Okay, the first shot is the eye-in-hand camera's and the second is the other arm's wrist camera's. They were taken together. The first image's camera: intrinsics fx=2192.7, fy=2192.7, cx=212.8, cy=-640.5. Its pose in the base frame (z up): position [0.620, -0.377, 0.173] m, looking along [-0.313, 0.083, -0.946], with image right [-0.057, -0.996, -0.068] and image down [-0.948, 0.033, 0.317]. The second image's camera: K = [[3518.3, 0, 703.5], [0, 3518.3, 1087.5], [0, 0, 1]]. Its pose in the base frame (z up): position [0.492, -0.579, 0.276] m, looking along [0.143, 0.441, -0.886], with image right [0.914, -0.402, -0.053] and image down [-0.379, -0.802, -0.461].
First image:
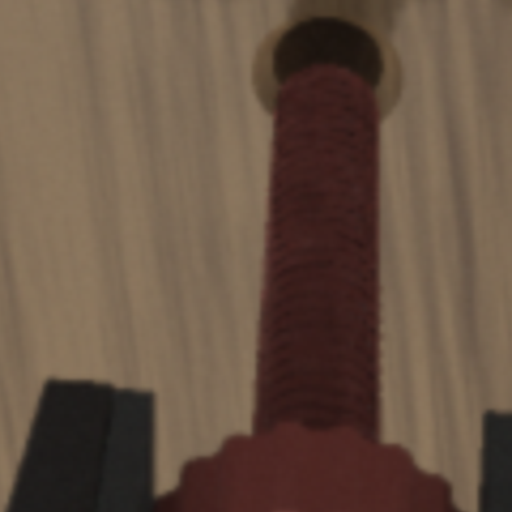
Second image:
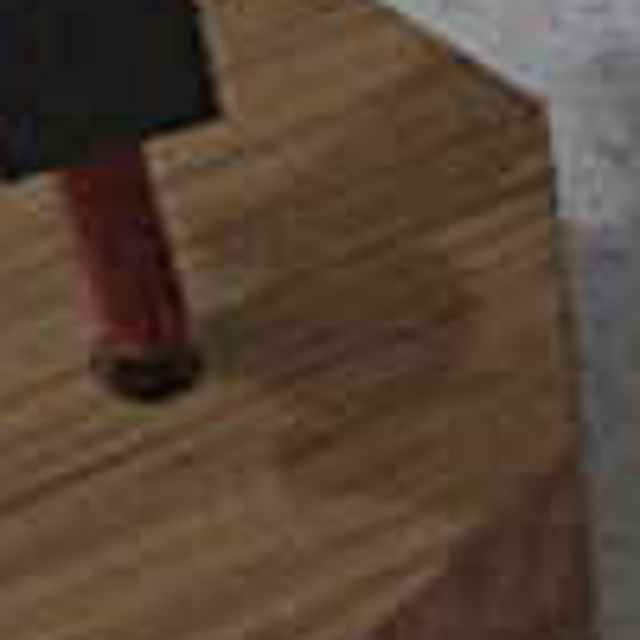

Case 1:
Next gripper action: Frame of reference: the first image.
It's lined up and straight, so push it straight in.

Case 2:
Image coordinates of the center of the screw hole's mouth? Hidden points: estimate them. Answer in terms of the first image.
[327, 76]

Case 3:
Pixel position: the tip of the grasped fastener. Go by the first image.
[326, 107]

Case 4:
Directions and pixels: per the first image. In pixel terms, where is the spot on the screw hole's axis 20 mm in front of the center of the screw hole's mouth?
[321, 262]

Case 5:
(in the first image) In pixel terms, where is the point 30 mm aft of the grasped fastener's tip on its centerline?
[316, 420]

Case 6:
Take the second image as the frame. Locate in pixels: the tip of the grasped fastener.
[146, 326]

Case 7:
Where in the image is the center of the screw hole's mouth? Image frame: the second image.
[154, 354]

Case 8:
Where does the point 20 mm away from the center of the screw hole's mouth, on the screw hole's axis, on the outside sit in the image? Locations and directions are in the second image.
[109, 199]

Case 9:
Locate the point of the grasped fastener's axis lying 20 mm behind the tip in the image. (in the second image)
[100, 168]

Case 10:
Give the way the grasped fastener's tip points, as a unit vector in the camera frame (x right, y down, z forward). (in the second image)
[0.05, 0.46, 0.89]

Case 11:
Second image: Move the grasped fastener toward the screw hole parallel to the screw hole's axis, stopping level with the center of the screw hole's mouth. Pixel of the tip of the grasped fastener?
[154, 354]

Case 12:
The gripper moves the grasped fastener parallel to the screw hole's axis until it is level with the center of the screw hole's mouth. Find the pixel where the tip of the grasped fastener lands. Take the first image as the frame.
[327, 76]

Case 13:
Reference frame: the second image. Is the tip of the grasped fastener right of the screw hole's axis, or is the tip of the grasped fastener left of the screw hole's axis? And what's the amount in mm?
0 mm
